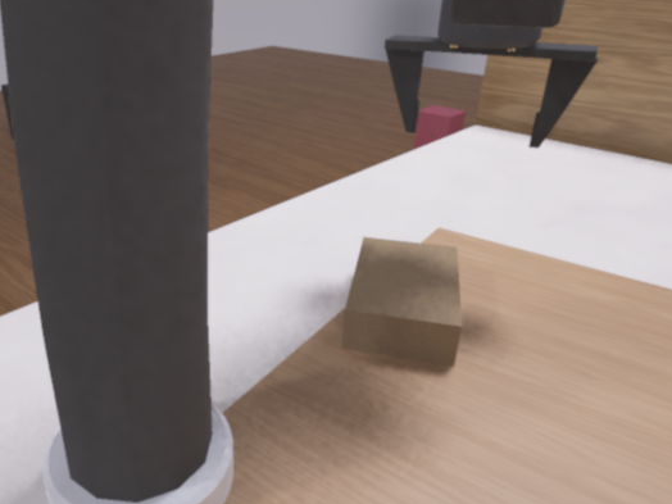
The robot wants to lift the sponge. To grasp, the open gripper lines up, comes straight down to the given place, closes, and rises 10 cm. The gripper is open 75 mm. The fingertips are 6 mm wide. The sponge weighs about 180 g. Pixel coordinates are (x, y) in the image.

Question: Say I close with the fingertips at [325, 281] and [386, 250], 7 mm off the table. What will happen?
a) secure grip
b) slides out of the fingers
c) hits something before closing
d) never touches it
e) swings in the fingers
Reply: b
